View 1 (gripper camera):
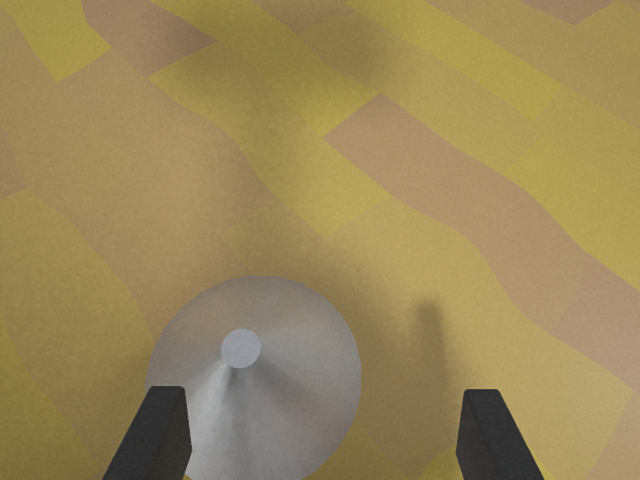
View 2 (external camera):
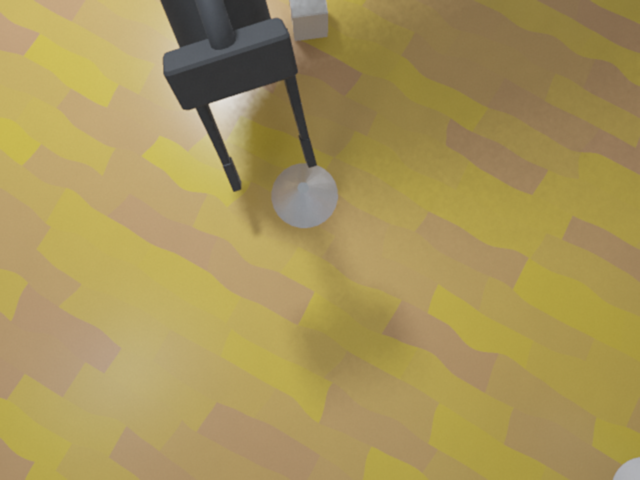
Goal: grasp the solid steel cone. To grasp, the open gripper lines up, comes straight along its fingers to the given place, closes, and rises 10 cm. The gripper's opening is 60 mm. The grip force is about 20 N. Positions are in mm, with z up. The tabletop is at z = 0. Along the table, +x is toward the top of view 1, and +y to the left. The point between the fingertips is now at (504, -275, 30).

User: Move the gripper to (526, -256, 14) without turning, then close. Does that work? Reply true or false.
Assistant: false

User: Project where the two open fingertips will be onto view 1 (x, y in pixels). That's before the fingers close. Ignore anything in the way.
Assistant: (143, 345) and (362, 347)

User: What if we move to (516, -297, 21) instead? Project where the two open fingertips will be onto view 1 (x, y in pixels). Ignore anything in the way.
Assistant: (291, 375) and (530, 377)

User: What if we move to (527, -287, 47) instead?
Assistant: (237, 298) and (518, 300)

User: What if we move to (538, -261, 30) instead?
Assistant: (152, 282) and (386, 284)

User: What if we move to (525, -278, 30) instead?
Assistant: (211, 331) and (458, 333)

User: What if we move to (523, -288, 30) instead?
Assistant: (254, 340) and (503, 342)

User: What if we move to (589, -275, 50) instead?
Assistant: (212, 79) and (433, 80)

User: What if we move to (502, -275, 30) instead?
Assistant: (187, 433) and (460, 436)
